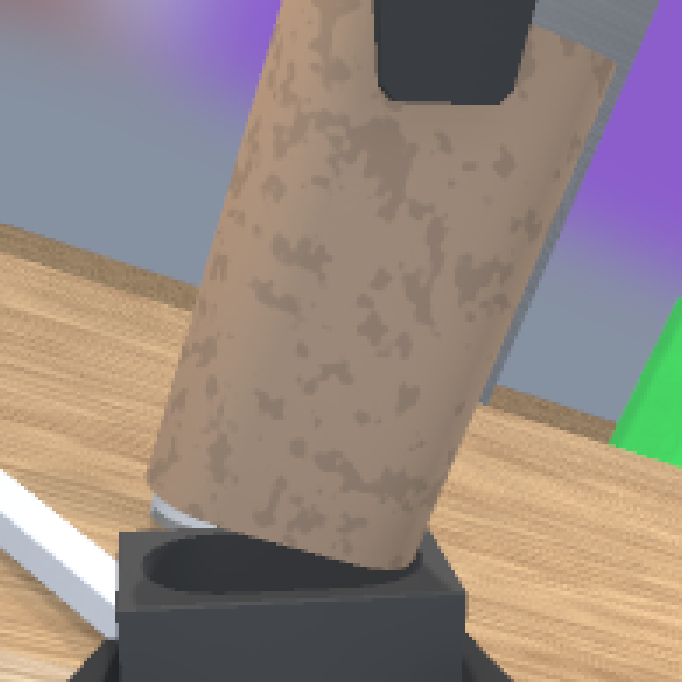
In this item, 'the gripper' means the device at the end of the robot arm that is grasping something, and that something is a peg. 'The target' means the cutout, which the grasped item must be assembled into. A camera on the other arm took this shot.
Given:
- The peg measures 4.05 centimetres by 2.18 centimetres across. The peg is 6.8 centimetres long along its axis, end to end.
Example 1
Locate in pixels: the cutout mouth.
(283, 559)
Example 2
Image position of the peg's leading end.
(282, 515)
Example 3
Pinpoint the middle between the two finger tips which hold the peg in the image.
(411, 98)
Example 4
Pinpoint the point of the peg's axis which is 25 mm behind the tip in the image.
(340, 349)
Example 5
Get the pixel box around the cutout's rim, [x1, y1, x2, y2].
[142, 528, 422, 593]
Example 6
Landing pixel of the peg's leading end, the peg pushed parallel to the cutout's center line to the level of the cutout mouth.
(283, 558)
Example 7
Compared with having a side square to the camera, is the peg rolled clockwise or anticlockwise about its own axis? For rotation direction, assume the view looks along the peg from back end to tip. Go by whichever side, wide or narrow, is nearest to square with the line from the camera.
Anticlockwise
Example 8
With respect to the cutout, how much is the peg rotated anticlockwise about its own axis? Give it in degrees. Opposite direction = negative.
0
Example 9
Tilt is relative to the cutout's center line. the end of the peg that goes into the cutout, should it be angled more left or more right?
right
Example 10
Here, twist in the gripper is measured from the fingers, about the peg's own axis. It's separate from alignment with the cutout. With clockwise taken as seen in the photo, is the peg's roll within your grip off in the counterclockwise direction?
No
